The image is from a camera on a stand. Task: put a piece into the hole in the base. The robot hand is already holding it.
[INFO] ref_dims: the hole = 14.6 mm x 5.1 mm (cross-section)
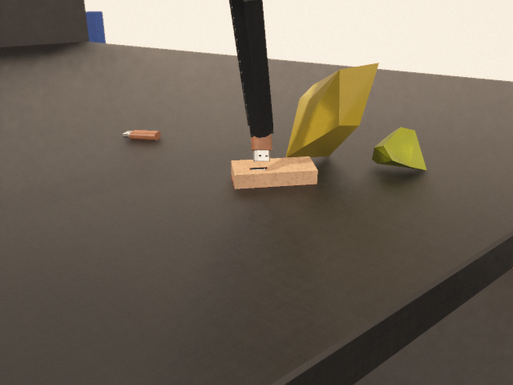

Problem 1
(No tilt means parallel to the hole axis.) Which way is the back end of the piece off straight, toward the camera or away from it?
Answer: Away from the camera, by 29°.
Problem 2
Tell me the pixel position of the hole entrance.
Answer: [258, 168]
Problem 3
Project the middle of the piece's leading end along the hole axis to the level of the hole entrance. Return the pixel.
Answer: [262, 171]
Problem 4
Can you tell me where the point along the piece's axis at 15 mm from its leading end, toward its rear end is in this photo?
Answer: [261, 142]
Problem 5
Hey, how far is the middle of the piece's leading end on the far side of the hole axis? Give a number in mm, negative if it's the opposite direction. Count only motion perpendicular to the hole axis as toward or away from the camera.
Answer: -6
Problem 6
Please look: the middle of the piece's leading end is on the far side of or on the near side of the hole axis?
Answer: Near side
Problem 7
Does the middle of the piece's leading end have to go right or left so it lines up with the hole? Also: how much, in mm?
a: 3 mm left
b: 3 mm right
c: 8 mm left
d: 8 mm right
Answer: a
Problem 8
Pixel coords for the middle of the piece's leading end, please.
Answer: [262, 161]
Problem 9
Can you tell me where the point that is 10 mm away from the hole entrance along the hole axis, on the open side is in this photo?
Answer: [258, 157]
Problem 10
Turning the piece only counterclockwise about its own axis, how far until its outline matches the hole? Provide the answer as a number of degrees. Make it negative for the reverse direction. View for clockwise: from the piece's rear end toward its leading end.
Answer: -20
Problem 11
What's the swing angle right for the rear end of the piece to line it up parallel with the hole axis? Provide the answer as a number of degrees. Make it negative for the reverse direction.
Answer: 2
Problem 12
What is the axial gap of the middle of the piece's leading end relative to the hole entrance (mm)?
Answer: 9 mm
